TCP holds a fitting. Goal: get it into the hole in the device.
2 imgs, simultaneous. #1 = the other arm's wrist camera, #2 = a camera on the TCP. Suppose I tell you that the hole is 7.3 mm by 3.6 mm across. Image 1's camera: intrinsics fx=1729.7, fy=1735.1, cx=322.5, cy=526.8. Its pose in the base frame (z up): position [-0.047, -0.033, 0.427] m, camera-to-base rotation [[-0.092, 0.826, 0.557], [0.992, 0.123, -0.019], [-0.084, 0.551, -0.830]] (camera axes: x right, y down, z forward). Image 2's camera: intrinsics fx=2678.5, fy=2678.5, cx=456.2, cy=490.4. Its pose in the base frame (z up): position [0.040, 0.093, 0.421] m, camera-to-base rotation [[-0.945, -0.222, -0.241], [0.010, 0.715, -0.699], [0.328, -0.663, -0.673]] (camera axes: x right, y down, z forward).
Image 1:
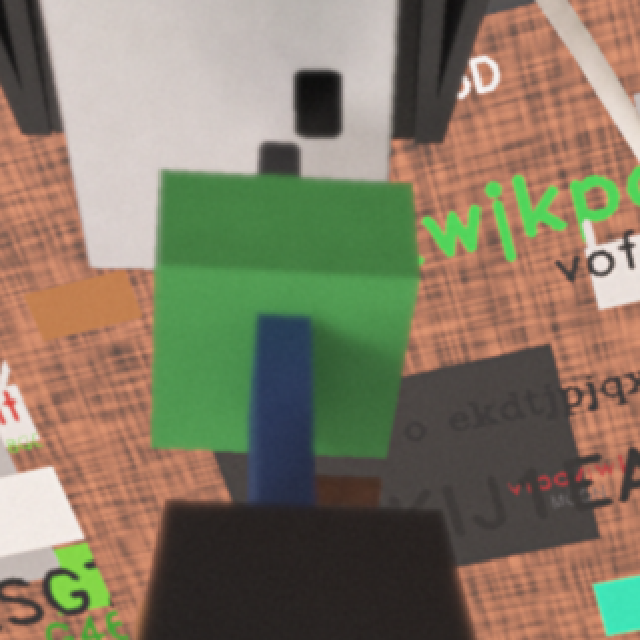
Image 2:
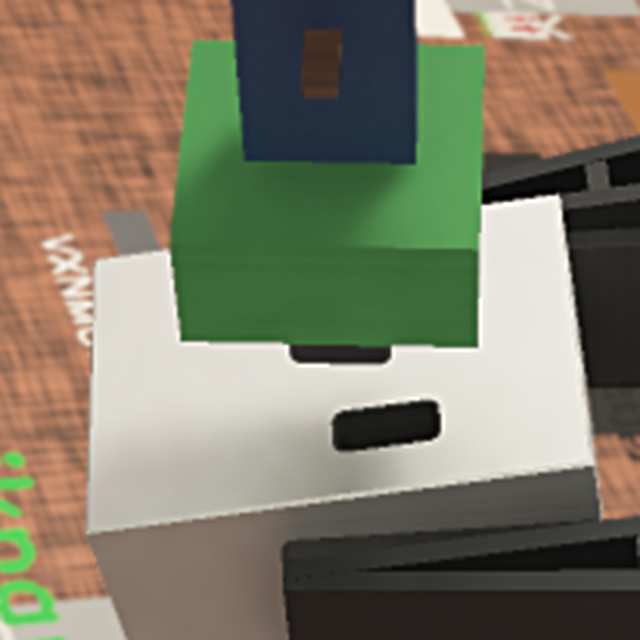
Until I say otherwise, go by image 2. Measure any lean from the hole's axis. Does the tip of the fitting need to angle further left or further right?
Further right

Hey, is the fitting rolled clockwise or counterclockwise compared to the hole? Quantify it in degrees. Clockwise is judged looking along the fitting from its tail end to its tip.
clockwise, 5°

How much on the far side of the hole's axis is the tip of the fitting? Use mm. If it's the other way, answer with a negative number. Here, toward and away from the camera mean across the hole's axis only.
3.3

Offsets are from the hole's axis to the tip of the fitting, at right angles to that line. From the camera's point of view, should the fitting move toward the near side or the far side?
Toward the near side.

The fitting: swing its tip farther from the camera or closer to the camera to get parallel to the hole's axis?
closer

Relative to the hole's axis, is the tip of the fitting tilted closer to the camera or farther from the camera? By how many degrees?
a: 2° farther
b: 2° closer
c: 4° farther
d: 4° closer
c

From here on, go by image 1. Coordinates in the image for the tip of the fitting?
(276, 174)

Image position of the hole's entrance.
(318, 105)

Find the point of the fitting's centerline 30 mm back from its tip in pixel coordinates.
(279, 477)

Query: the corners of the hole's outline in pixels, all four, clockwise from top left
(294, 70), (341, 71), (340, 137), (295, 136)

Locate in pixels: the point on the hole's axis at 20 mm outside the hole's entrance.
(310, 313)

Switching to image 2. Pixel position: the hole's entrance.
(386, 425)

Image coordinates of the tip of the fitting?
(341, 347)

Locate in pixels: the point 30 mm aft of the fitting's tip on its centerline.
(326, 24)

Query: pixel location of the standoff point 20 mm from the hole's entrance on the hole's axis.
(338, 223)

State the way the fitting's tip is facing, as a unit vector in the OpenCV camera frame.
[0.00, 0.60, 0.80]

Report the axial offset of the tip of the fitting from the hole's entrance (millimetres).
5.2 mm

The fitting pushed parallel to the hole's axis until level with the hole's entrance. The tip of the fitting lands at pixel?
(353, 396)

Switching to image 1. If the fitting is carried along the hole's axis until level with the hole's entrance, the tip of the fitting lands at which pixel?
(279, 123)

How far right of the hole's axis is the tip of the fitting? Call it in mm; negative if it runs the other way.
-3.0
